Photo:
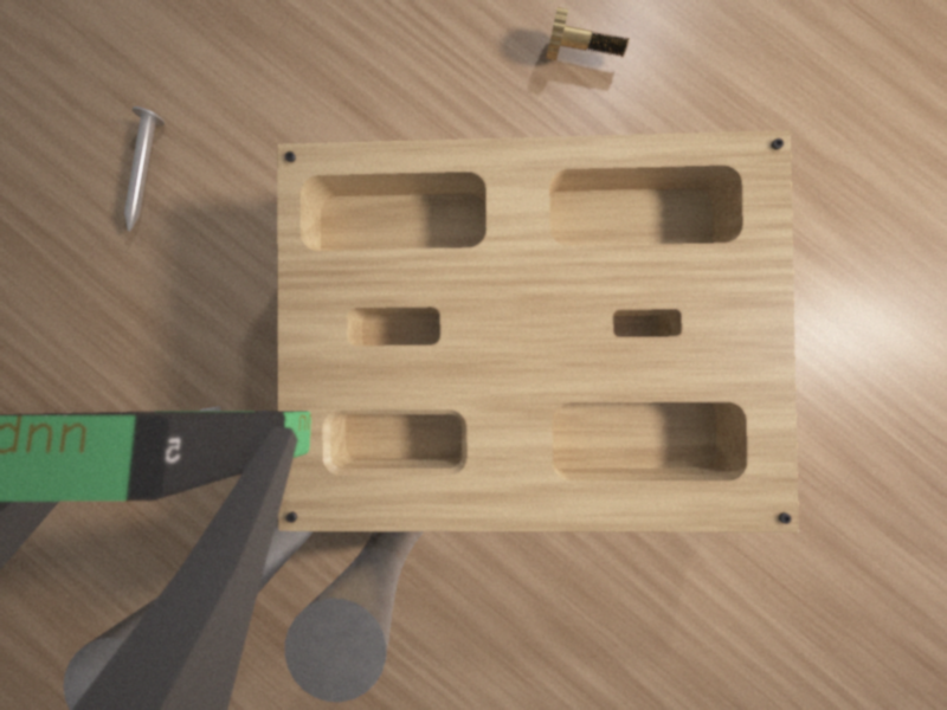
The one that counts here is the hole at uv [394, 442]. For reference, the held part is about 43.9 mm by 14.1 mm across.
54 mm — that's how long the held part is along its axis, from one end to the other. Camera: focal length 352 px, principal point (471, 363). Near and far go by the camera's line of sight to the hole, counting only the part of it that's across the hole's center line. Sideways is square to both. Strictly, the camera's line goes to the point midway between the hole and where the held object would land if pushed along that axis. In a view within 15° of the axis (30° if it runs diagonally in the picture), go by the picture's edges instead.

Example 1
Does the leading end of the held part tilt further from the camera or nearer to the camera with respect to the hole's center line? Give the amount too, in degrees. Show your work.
Leading end at (242, 432)
50 mm back along its center line: (63, 454)
If it were straight, that would be at (53, 484)
The difference has a component of 18.4 px nearer to the camera
At about 5.43 px/mm, that's 18.4 / 5.43 = 3.4 mm
Its back end leans asin(3.4 / 50) = 4° that way, so its leading end points further from the camera
=> Further, 4°

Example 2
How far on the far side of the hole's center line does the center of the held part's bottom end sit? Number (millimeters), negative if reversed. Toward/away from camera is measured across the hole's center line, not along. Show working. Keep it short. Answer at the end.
Leading end at (242, 432), hole at (394, 442)
Gap along the axis ≈ 20.5 mm
Pushed straight in, it lands at (278, 422)
Its miss has a component of 97.9 px further from the camera
Scale that way ≈ 2.63 px/mm
Offset = 97.9 / 2.63 = 37.2 mm
=> 37.2

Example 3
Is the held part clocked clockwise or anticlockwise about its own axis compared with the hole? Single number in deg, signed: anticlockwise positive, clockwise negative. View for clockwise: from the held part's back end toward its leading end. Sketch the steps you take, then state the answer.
Across its leading end, its midline runs from (240, 454) to (243, 410)
Matched to the hole, that would run from (240, 454) to (243, 410)
So it's rolled about 0°
=> 0

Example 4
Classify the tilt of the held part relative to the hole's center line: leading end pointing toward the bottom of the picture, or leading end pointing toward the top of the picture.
Down
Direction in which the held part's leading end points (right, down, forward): [0.00, 0.12, 0.99]
